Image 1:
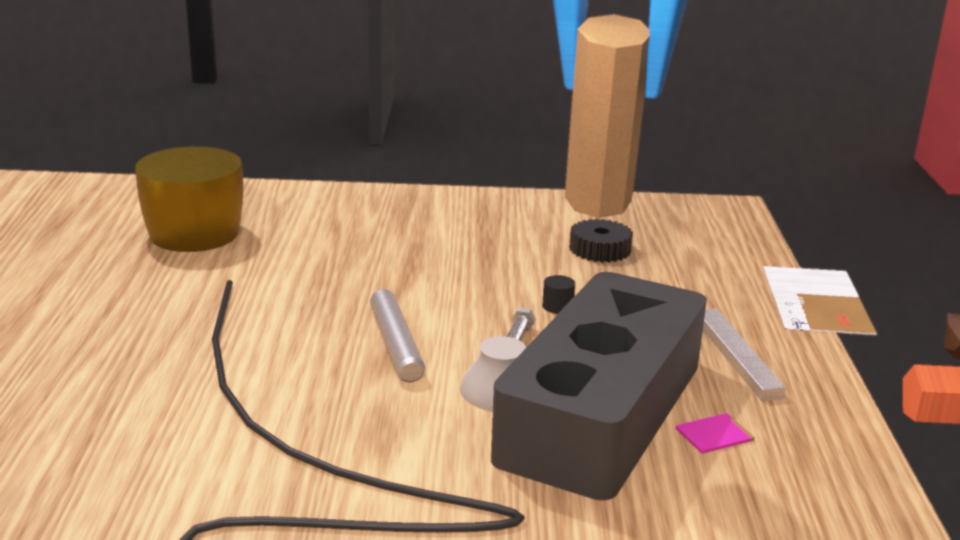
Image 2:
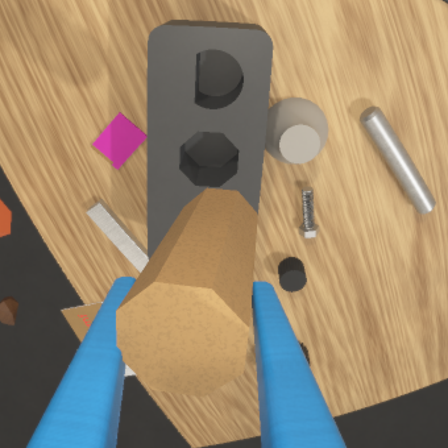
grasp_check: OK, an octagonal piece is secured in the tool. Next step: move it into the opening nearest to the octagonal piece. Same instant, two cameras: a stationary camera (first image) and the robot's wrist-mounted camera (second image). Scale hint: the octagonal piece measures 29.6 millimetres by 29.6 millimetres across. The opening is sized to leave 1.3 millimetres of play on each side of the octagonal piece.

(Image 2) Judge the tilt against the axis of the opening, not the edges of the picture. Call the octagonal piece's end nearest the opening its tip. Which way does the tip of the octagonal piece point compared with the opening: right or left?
Right

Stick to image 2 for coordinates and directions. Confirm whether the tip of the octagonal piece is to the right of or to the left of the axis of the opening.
Right

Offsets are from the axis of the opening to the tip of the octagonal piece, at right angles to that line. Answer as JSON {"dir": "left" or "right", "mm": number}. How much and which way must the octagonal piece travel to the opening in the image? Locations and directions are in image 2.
{"dir": "left", "mm": 8.1}

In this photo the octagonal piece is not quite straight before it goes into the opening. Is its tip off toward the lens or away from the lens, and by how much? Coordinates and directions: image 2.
Away from the lens, 11.1°

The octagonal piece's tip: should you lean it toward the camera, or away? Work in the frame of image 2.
toward

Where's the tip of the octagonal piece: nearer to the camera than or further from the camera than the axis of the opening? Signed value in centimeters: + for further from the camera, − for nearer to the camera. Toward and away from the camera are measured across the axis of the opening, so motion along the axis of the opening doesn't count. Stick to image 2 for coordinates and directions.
-0.20
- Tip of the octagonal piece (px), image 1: (598, 199)
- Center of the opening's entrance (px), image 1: (603, 337)
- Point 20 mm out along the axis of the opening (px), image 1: (606, 302)
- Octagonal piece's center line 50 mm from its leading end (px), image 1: (607, 107)
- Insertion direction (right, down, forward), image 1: [-0.03, 0.90, 0.44]
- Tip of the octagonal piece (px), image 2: (219, 225)
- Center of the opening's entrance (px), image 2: (208, 160)
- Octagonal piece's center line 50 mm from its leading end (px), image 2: (202, 275)
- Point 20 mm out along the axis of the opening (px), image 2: (206, 174)
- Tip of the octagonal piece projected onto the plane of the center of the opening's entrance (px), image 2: (223, 158)
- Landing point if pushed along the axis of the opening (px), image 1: (586, 335)

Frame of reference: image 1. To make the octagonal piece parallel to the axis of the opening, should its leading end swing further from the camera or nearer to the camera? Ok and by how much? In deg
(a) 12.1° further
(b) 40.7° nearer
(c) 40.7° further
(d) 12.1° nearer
d
